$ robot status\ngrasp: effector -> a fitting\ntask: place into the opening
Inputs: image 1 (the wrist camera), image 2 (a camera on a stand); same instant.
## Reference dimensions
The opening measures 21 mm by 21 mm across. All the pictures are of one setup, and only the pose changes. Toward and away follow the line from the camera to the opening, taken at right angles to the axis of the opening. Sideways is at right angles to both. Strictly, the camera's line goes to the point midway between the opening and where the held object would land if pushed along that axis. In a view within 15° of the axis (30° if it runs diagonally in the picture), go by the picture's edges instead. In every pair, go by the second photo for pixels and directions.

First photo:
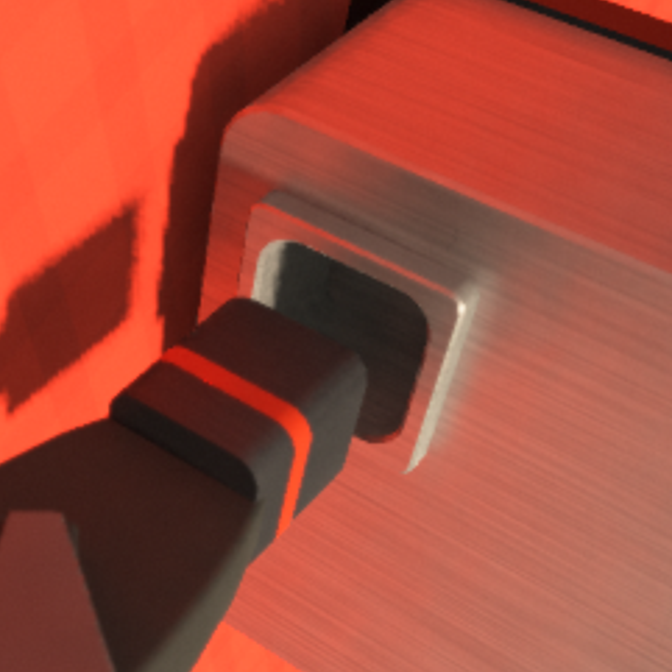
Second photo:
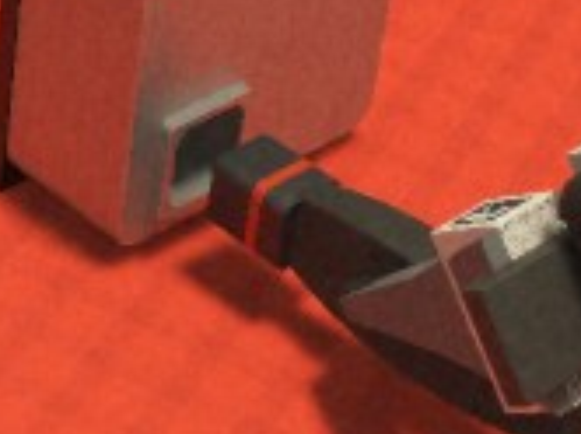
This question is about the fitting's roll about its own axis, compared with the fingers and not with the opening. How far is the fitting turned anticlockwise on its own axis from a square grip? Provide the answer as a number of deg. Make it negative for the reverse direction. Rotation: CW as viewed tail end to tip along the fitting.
0
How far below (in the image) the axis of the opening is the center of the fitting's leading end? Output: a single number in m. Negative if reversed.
0.0000
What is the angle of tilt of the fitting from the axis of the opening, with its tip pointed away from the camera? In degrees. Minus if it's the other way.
0
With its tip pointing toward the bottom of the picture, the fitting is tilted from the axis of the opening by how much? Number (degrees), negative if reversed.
0
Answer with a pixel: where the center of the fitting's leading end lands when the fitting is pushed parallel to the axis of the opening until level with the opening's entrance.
[207, 155]
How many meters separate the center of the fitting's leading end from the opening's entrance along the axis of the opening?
0.0088 m

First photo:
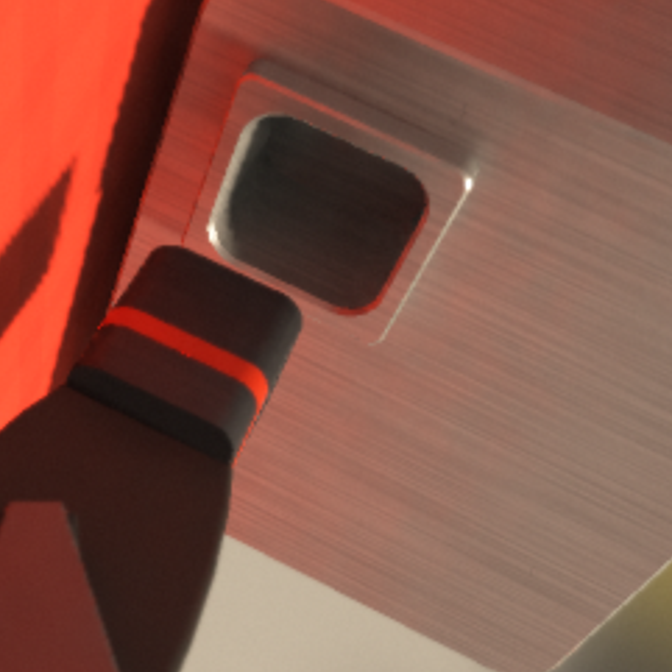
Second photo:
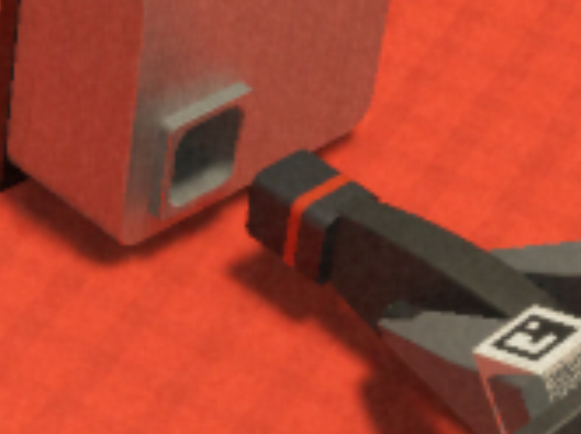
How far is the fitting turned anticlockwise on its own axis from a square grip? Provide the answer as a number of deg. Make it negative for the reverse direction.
-10
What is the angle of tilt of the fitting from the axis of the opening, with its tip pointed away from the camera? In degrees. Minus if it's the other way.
0
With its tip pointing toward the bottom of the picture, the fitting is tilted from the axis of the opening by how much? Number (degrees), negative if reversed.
0
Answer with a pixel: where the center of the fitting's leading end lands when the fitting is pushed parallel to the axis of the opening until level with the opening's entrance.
[228, 159]
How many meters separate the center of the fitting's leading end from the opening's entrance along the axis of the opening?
0.0138 m
